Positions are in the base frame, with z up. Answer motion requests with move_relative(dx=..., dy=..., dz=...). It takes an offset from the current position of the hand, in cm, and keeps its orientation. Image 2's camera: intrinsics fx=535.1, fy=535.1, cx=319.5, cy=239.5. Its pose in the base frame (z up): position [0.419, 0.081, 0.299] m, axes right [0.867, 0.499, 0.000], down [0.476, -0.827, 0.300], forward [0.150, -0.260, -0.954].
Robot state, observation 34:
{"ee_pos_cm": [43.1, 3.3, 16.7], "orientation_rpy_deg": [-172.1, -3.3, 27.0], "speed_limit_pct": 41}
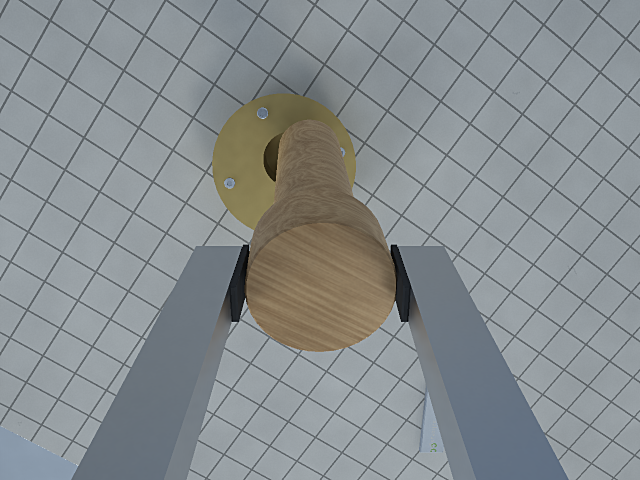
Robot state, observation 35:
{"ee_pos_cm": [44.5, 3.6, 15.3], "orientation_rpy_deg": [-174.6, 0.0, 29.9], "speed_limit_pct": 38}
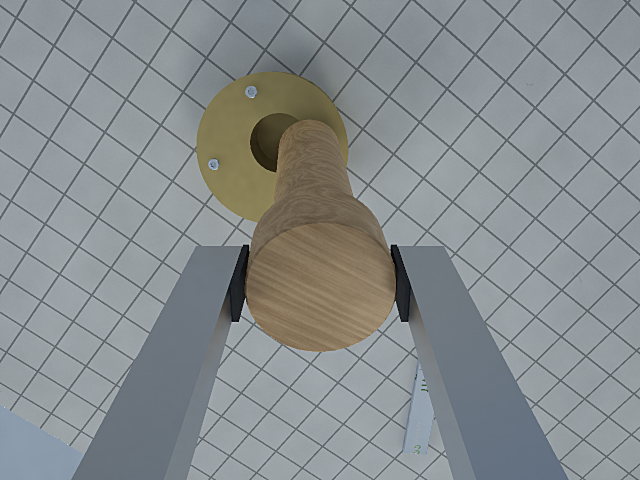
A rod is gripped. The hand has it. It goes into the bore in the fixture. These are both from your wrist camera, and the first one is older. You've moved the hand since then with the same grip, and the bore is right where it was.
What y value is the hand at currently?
3.6
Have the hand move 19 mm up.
move_relative(dx=0.0, dy=0.0, dz=1.9)
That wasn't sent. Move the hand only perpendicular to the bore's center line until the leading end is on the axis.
move_relative(dx=-1.3, dy=-0.6, dz=0.0)
